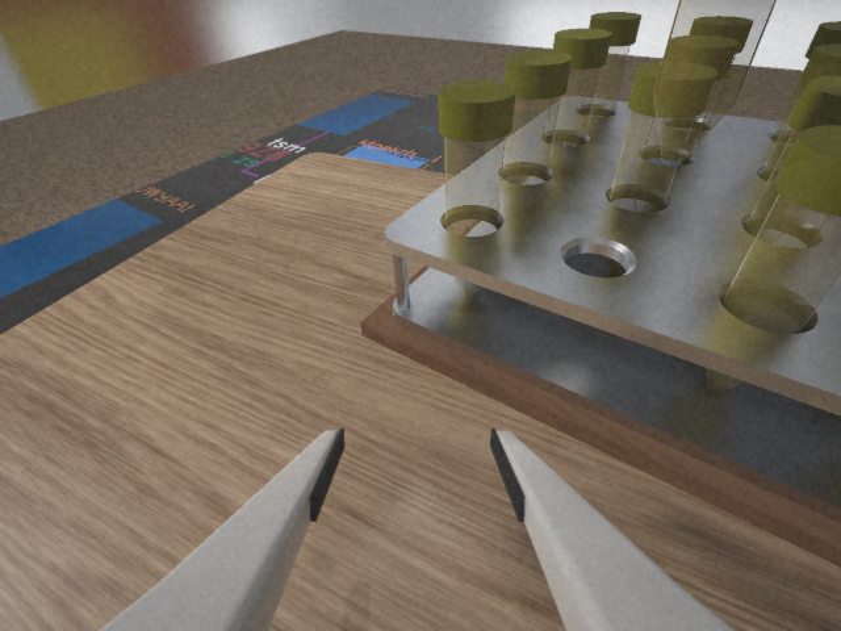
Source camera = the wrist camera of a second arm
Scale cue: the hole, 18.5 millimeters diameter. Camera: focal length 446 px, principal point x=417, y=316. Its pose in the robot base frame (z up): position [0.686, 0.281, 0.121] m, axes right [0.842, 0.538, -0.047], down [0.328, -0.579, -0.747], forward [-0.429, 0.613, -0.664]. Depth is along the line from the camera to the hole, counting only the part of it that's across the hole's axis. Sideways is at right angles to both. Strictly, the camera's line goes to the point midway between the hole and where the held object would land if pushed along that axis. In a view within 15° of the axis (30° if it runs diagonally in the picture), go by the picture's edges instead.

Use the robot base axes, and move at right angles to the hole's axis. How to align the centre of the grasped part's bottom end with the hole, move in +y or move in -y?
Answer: -y
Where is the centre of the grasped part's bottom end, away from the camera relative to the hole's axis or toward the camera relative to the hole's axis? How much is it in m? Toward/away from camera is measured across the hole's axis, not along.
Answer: away, 0.0099 m
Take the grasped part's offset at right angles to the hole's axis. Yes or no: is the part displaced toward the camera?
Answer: No
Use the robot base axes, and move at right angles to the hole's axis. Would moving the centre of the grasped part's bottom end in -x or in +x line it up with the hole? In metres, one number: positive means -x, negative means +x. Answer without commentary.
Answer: +0.0102
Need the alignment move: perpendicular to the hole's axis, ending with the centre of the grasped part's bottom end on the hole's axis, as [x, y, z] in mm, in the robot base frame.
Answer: [-10.2, -10.9, 0.0]
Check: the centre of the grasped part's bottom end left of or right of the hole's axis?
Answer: right
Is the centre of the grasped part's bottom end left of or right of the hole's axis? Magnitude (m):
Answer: right, 0.0112 m
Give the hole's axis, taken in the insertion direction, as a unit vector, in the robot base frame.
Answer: [0.00, 0.00, -1.00]
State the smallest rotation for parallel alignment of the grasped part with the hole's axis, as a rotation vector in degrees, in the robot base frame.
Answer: [0, 0, 0]
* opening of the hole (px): x=597, y=256
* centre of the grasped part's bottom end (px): x=671, y=161
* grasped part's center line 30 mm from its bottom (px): x=717, y=27
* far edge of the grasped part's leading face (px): x=672, y=158
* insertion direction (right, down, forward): [0.05, 0.75, 0.66]
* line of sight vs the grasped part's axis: 69 degrees
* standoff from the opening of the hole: 0.0263 m
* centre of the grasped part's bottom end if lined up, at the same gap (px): x=620, y=170
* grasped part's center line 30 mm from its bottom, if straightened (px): x=717, y=27
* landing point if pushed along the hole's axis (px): x=642, y=247
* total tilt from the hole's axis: 0 degrees
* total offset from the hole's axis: 0.0149 m
